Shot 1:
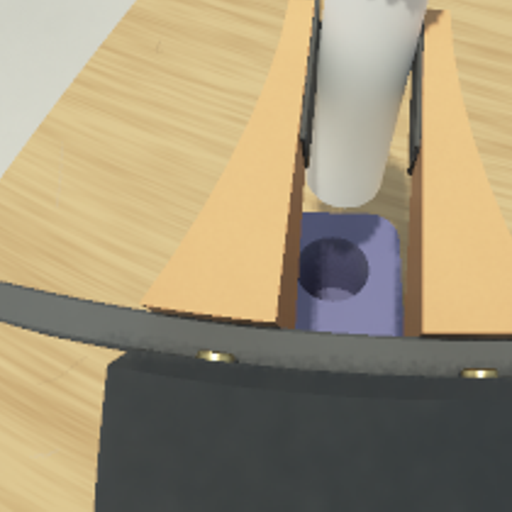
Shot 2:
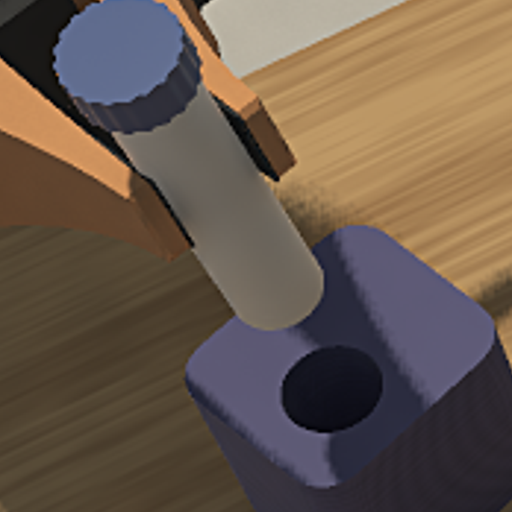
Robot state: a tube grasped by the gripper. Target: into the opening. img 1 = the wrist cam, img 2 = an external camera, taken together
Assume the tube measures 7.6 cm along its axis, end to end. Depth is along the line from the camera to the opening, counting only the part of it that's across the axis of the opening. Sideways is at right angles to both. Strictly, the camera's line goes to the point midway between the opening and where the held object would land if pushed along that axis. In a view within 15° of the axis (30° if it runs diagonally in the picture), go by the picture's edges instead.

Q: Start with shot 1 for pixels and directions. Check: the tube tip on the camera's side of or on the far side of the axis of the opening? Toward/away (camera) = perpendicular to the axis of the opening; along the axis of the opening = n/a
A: Far side
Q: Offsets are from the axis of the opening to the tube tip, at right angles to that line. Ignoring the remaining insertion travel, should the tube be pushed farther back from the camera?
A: No.
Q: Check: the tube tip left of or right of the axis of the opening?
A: Right
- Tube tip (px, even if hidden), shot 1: (343, 177)
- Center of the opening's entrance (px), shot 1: (332, 268)
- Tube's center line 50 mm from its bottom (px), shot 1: (373, 14)
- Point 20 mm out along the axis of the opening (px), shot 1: (332, 232)
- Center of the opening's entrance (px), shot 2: (331, 389)
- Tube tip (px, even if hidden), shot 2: (279, 291)
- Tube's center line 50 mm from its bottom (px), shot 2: (177, 138)
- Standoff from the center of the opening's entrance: 0.0388 m
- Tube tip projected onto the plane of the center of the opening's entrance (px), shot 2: (336, 407)
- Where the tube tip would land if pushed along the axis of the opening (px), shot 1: (340, 256)
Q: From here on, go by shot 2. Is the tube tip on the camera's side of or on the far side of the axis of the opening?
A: Camera's side
